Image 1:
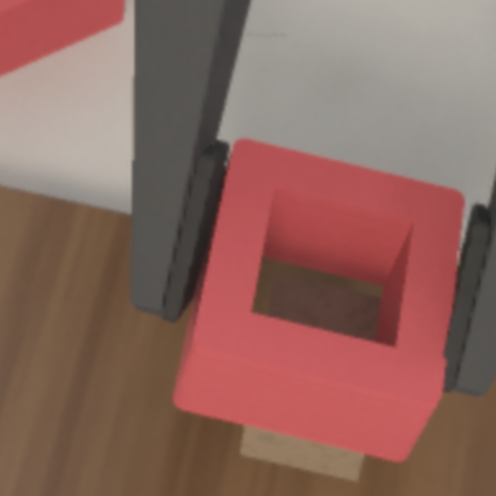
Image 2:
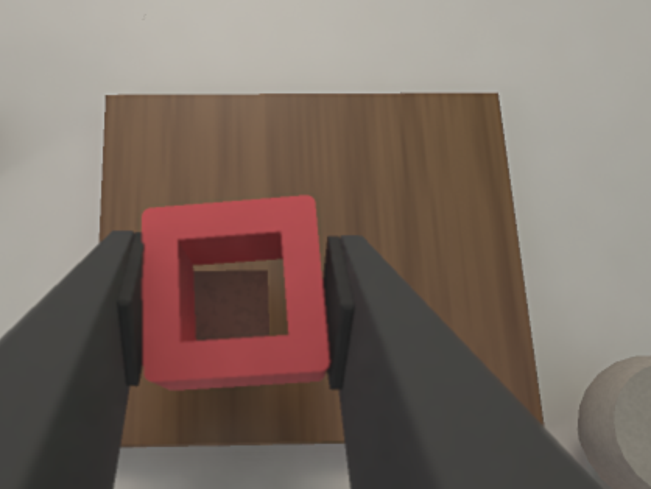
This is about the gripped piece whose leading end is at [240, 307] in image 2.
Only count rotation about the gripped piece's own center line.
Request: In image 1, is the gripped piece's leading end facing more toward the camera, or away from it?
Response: Away

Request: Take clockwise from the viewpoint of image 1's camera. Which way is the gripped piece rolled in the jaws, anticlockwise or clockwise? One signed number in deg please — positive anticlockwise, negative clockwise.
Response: +4

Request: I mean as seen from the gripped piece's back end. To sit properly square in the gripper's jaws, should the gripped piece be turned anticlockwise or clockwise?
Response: Clockwise

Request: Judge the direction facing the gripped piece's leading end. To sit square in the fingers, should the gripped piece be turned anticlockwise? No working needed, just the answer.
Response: Yes

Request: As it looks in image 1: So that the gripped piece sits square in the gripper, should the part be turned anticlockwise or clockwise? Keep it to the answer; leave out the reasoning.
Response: Clockwise
